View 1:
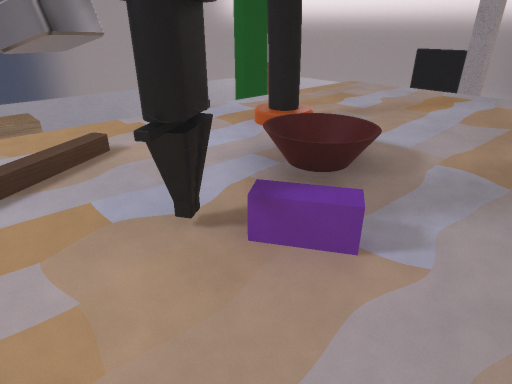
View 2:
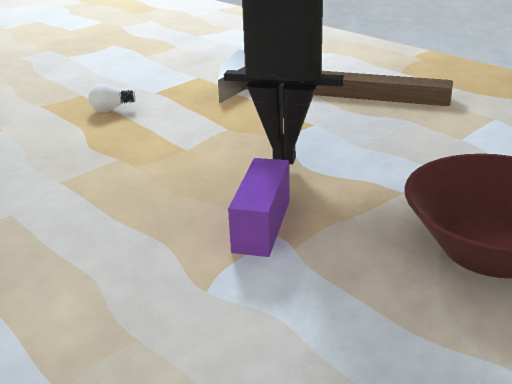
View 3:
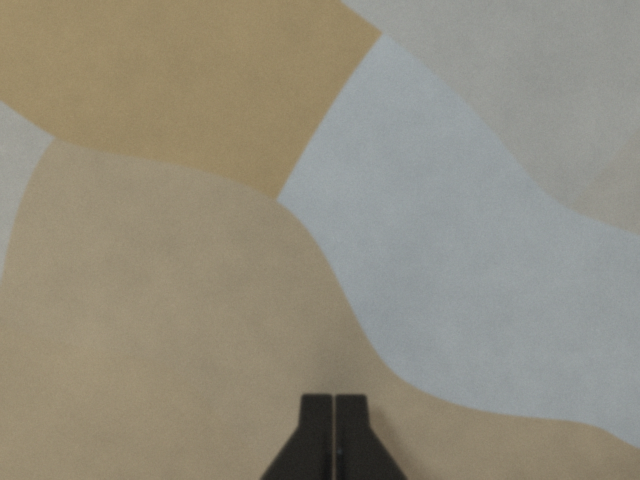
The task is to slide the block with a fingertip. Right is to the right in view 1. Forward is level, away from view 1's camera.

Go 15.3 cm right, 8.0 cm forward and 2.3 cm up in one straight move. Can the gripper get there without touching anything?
No
